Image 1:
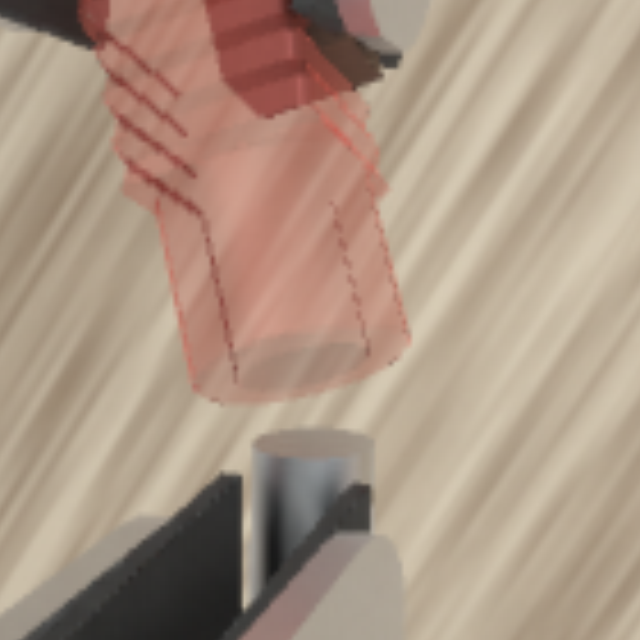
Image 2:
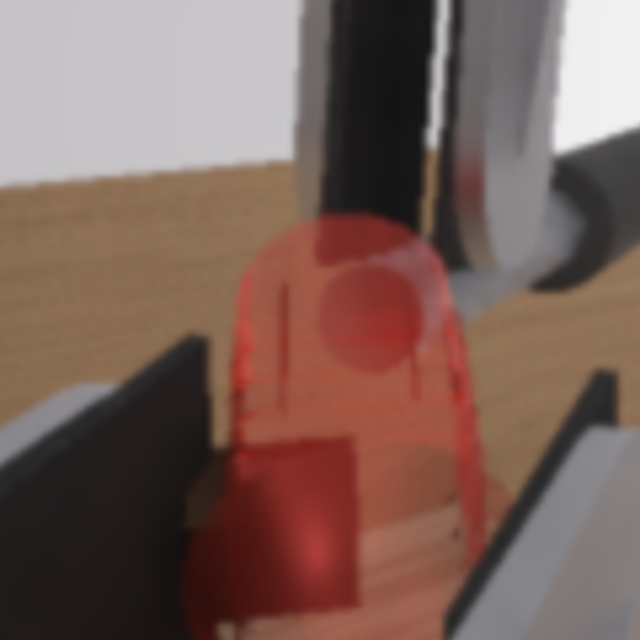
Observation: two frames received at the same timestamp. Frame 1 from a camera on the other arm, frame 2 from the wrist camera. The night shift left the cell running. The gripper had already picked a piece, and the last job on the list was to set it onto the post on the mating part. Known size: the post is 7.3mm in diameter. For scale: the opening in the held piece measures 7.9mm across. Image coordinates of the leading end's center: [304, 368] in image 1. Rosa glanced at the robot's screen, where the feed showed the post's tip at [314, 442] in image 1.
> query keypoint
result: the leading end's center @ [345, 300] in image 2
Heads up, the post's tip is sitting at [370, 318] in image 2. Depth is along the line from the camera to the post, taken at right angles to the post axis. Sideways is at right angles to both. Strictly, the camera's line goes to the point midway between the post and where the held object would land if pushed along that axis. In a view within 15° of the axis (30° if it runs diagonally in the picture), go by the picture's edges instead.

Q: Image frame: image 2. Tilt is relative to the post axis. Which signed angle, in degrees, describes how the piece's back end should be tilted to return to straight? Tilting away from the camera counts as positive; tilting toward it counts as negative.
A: +8.9°

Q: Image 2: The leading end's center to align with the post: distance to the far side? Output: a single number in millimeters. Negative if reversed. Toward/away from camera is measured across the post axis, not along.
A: 1.1

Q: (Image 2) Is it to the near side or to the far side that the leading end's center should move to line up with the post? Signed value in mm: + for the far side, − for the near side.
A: 1.1

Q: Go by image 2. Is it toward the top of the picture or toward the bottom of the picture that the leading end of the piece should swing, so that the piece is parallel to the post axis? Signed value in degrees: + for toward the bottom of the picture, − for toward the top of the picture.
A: 31.0

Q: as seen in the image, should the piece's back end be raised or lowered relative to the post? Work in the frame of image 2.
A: it should be raised.

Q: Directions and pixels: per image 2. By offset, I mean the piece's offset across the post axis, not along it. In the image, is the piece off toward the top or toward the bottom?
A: Top

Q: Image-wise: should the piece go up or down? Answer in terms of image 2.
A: Down

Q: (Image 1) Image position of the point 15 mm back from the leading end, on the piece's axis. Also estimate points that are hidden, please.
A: [253, 143]

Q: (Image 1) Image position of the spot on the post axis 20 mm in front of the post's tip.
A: [323, 114]

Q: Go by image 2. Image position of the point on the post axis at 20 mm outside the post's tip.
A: [243, 384]

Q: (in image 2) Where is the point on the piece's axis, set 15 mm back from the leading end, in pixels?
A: [353, 447]

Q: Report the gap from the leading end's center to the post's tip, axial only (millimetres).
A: 5.1

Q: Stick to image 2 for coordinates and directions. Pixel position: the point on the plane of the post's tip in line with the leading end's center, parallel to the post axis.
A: [372, 287]

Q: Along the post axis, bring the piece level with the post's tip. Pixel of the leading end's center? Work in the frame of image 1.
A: [302, 451]

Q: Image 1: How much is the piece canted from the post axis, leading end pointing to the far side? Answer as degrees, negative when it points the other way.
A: -29.4

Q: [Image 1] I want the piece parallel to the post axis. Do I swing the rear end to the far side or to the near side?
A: near side

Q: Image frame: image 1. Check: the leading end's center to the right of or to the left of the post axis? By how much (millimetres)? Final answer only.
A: 0.7 mm left

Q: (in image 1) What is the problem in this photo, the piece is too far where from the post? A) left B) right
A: A
